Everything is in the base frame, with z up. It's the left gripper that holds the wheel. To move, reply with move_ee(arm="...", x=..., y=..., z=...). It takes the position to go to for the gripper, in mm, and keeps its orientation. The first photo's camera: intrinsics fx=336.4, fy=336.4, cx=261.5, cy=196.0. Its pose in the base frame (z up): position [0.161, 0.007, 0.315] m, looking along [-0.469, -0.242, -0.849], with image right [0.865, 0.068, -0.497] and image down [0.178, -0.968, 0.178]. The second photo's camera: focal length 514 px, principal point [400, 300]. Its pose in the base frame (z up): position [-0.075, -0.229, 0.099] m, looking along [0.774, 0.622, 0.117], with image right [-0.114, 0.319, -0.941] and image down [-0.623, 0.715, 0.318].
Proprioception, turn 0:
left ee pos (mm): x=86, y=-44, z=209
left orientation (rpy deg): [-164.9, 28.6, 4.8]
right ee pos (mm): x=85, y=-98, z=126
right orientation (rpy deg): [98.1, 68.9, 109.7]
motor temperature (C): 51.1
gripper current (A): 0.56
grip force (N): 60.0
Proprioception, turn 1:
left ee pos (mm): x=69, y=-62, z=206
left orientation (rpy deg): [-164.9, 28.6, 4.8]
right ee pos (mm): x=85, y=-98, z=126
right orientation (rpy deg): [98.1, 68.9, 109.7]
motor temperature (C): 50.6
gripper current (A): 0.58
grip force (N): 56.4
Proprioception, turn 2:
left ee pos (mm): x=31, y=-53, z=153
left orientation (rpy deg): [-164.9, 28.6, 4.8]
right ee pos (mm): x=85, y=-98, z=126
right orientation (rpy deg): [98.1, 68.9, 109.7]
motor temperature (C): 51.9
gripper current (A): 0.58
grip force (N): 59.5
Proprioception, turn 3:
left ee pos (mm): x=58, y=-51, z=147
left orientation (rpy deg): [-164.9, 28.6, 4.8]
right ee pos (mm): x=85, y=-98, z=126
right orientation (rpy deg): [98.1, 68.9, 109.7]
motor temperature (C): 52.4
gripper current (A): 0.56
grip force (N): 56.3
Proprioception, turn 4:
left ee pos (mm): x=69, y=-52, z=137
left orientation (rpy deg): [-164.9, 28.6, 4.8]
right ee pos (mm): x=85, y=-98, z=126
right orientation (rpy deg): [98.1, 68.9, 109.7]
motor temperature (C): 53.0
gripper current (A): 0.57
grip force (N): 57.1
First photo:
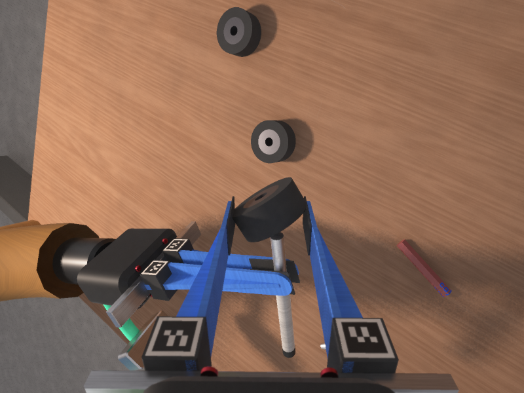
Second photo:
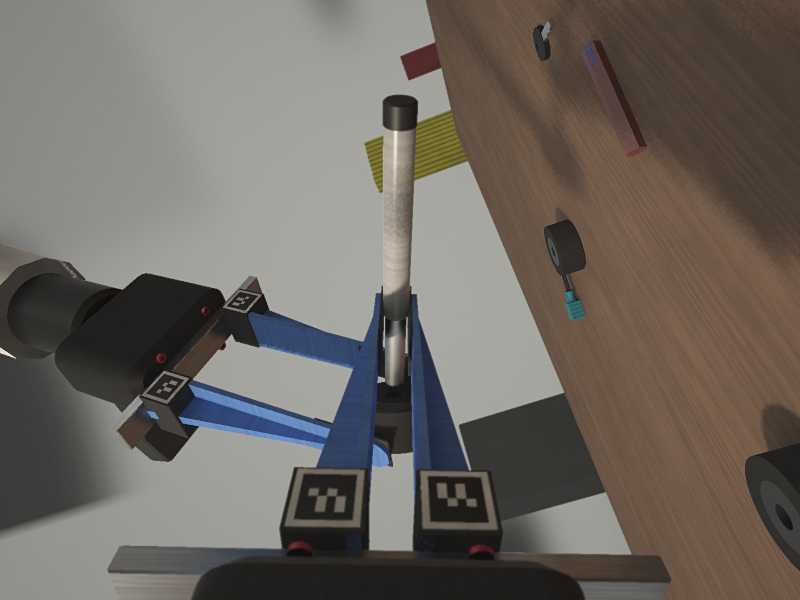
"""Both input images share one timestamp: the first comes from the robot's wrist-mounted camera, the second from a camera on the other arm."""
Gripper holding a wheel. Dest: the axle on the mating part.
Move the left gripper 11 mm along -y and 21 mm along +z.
move_ee(arm="left", x=69, y=-63, z=158)

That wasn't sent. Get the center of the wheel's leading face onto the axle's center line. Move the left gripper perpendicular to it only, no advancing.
move_ee(arm="left", x=68, y=-52, z=137)

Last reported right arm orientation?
[98.1, 68.9, 109.7]
